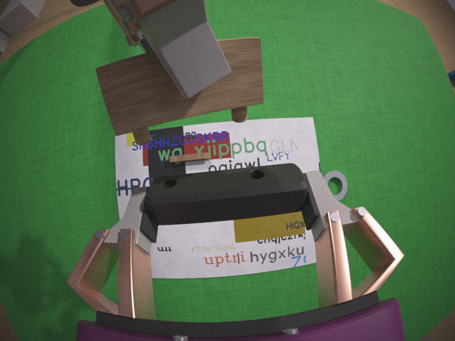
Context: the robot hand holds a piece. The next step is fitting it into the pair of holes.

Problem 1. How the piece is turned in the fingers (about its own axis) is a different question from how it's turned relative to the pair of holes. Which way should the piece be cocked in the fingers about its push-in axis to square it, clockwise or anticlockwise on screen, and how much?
anticlockwise, 9°
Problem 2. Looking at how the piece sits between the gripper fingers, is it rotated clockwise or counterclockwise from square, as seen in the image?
Clockwise
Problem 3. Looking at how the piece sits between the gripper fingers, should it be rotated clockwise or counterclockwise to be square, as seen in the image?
Counterclockwise
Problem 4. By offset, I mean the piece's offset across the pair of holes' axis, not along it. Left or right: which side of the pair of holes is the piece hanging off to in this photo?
left
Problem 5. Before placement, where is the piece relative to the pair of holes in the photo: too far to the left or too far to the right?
It's too far to the left.
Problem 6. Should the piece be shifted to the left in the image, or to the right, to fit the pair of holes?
It should be shifted to the right.
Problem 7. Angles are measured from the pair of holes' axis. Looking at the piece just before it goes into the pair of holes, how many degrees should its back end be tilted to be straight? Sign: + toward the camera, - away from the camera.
-3°
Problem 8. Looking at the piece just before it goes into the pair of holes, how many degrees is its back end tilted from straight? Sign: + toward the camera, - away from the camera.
+3°
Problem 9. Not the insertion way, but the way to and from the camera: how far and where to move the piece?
2 mm closer to the camera
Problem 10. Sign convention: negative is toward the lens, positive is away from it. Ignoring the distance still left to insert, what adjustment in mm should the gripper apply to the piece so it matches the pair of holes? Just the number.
-2
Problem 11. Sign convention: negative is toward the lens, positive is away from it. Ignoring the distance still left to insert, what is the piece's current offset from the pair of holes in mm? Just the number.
2
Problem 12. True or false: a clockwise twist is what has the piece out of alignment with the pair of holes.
False
